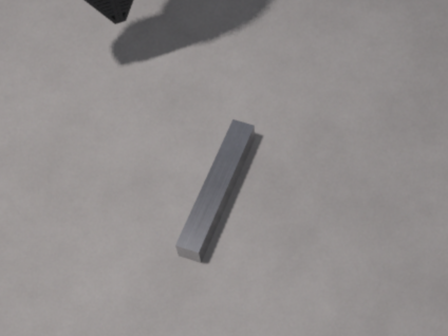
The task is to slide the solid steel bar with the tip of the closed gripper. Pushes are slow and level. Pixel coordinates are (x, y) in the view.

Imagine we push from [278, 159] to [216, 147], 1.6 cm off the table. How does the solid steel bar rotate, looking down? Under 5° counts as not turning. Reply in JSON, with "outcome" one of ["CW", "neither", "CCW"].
{"outcome": "CCW"}

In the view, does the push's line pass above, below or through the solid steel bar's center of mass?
Above it
